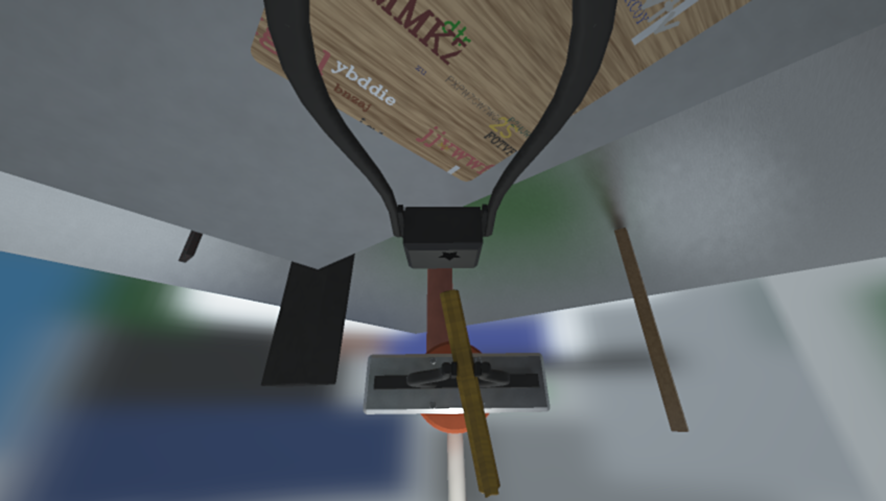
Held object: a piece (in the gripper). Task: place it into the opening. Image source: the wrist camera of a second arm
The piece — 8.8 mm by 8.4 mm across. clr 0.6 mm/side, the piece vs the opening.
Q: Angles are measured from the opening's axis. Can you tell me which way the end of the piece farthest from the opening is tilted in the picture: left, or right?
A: Right
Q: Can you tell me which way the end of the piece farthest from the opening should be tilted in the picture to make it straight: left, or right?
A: Left
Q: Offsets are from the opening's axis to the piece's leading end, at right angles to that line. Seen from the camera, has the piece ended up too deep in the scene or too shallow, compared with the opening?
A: Too deep
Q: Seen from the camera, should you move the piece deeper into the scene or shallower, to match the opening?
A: Shallower
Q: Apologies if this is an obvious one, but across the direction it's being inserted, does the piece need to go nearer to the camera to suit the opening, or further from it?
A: nearer
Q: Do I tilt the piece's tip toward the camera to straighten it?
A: No.
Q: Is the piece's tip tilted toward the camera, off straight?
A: Yes.
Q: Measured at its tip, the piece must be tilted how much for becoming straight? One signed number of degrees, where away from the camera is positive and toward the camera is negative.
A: +13°
